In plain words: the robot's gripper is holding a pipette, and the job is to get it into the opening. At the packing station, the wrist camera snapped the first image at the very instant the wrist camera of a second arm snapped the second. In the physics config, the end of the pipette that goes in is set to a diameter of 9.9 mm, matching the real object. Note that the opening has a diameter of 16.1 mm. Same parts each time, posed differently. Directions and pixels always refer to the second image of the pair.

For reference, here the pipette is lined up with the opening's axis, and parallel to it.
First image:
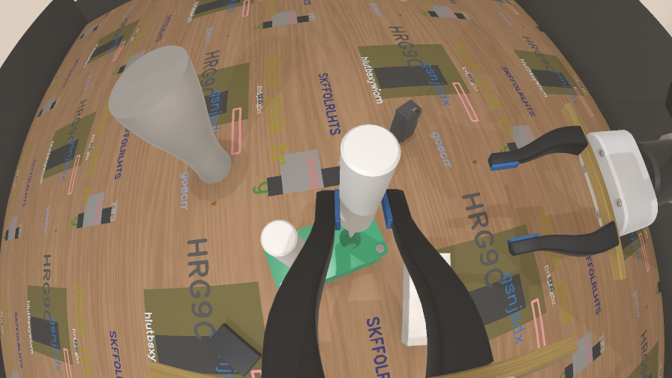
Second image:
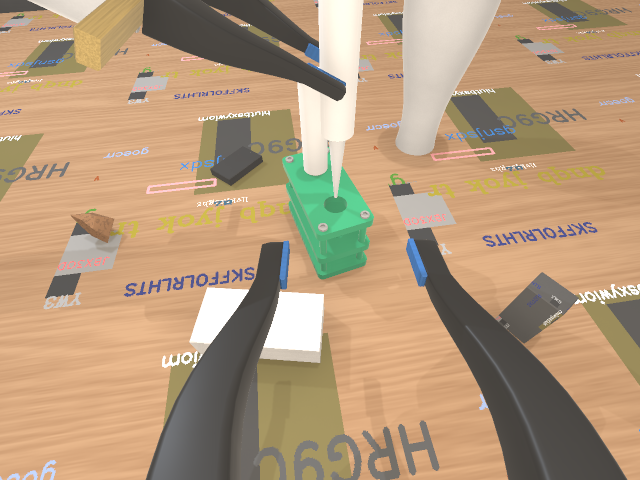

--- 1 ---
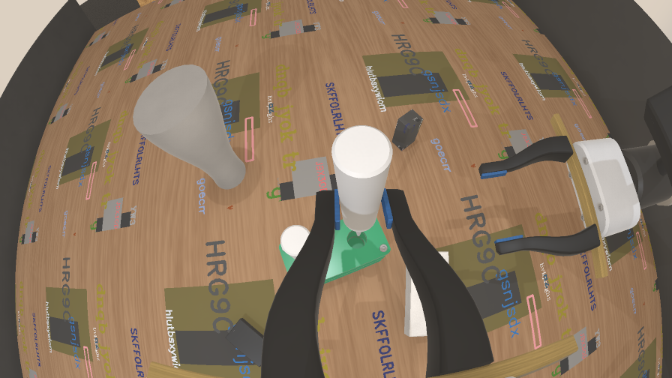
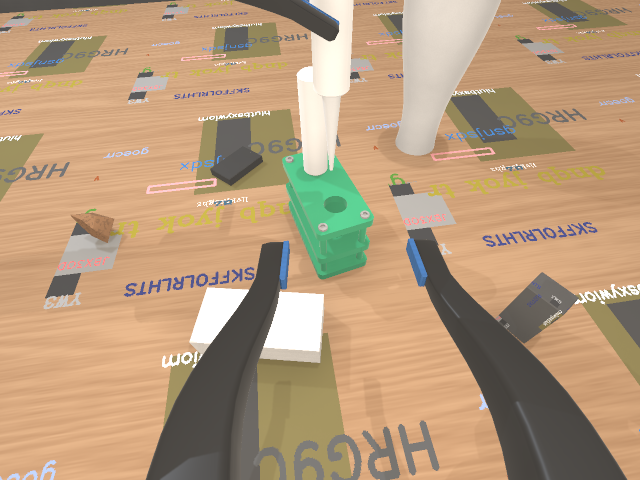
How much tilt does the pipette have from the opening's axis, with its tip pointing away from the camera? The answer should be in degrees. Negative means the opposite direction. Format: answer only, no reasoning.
-2
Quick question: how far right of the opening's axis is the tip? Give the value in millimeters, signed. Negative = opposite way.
-3.1
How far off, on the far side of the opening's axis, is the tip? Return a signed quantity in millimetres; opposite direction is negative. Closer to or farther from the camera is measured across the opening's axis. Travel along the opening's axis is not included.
0.3
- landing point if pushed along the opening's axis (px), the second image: [331, 203]
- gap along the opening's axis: 29.8 mm

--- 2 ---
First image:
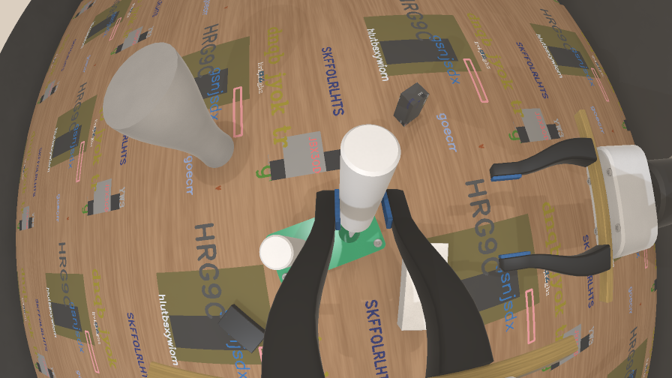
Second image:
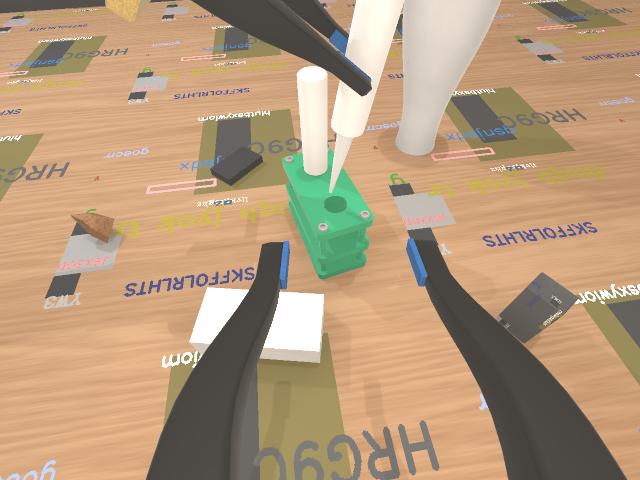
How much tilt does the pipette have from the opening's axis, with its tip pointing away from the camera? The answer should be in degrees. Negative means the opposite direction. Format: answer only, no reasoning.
2
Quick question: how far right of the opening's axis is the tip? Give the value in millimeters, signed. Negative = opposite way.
-3.4
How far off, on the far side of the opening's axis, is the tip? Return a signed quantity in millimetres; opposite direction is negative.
-0.9
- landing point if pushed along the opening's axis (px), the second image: [330, 205]
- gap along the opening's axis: 12.3 mm

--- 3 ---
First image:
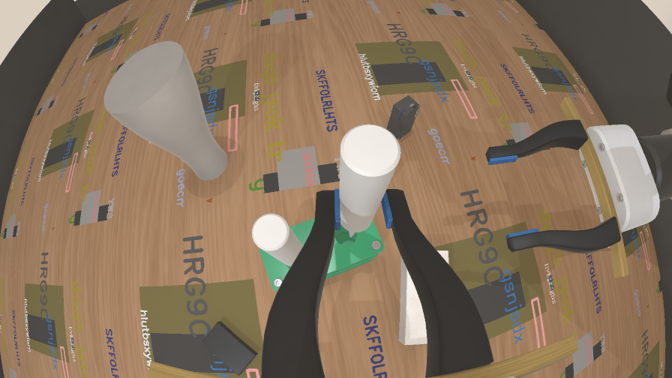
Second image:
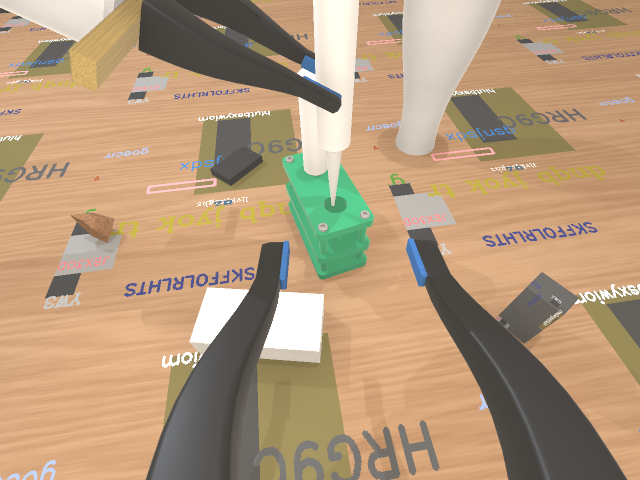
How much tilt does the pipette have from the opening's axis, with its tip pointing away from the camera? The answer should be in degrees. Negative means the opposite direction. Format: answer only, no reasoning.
0
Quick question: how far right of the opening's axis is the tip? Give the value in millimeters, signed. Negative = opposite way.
-1.7
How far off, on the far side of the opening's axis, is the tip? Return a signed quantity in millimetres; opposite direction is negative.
-3.4
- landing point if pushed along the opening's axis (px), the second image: [332, 207]
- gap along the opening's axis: 2.9 mm

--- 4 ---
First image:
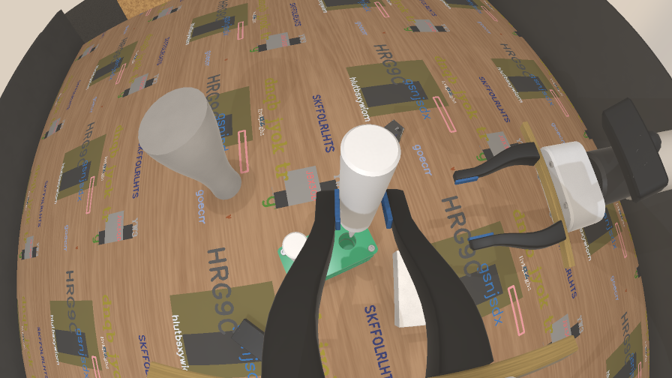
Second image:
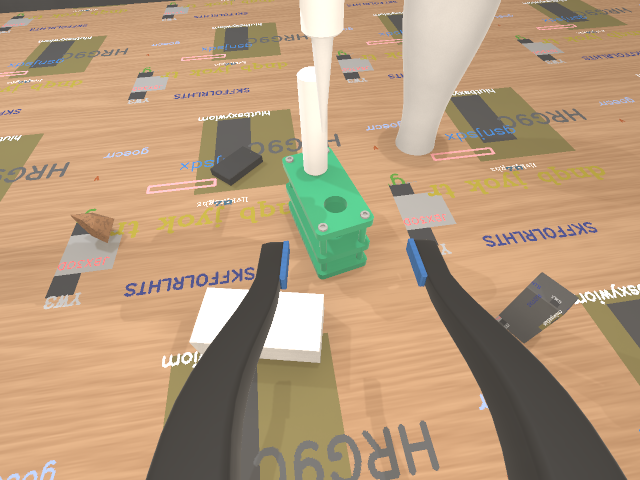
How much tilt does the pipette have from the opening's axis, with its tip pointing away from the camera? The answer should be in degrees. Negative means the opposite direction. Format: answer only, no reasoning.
0
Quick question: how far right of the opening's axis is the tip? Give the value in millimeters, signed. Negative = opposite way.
-7.5
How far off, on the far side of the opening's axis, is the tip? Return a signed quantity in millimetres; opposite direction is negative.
0.2
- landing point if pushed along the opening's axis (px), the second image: [324, 203]
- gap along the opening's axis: 56.0 mm
